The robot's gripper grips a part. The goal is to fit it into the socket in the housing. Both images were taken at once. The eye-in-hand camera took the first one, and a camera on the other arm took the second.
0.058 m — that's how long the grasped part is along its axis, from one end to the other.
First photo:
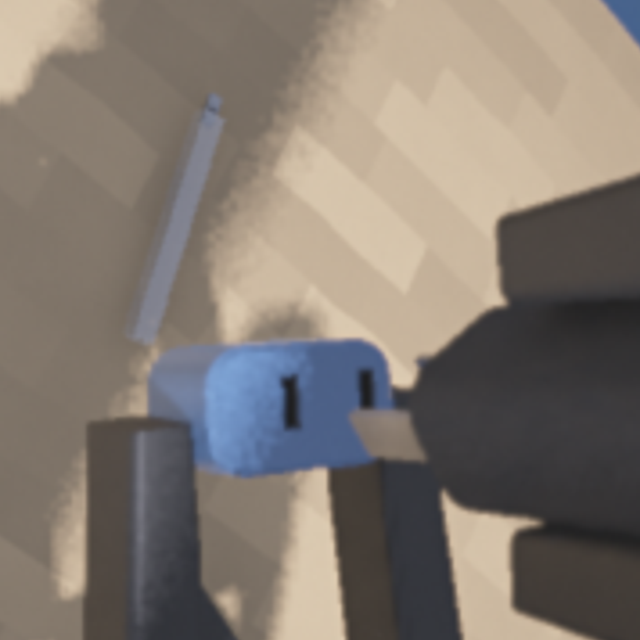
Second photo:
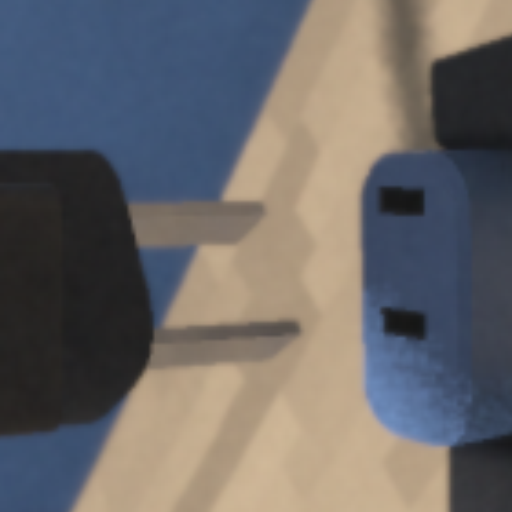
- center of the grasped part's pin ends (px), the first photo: (394, 404)
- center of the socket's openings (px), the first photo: (329, 399)
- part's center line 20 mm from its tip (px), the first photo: (495, 408)
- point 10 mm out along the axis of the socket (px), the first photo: (369, 401)
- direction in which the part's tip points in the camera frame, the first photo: [-0.39, -0.02, 0.92]
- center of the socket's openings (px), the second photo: (402, 262)
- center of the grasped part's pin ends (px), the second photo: (269, 280)
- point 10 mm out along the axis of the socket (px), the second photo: (324, 269)
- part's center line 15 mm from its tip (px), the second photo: (132, 286)
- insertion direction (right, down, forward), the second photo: [0.93, -0.07, 0.36]
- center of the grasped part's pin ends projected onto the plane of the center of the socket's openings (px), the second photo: (403, 267)
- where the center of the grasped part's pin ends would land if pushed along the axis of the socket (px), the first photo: (326, 400)
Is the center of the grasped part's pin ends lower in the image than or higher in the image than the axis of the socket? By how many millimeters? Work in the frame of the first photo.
0.2 mm lower
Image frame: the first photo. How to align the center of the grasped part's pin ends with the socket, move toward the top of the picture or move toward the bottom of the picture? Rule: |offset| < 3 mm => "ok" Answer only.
ok
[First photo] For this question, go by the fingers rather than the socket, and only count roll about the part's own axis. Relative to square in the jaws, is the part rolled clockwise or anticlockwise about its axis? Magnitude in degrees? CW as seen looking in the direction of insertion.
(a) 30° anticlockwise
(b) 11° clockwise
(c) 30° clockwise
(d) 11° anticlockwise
a
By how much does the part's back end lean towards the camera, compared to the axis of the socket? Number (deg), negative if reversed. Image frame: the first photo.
-2
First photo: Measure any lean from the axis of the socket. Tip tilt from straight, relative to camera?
2° toward the camera.
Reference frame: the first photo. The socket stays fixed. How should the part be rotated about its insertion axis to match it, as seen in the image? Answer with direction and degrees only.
clockwise 30 degrees
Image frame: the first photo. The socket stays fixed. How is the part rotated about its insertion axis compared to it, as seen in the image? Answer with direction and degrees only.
counterclockwise 30 degrees
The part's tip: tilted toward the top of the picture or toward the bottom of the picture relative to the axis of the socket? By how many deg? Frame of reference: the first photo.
1° down
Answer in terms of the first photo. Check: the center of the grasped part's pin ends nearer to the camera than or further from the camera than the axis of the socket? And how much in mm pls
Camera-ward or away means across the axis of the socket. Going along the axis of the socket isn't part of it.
0.5 mm nearer
